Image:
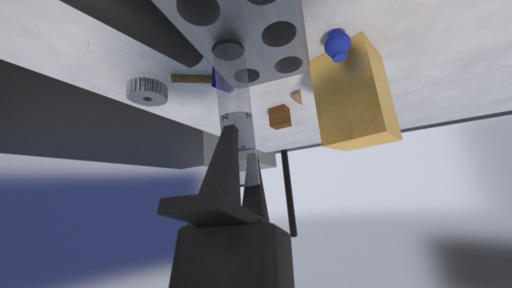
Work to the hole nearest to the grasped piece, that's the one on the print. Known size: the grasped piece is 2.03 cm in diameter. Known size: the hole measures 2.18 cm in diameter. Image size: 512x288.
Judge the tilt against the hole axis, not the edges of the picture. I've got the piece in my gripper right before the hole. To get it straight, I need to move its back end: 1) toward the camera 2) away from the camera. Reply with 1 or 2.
1
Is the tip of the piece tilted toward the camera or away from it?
toward
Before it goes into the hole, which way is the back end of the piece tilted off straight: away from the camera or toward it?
The back end is tilted 7° away from the camera.
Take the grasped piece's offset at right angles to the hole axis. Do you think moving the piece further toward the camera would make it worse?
Yes
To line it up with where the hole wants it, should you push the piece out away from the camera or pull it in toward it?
Push out
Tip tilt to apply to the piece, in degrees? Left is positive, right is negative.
-2°
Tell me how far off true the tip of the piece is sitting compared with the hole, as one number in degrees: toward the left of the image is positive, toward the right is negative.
2°
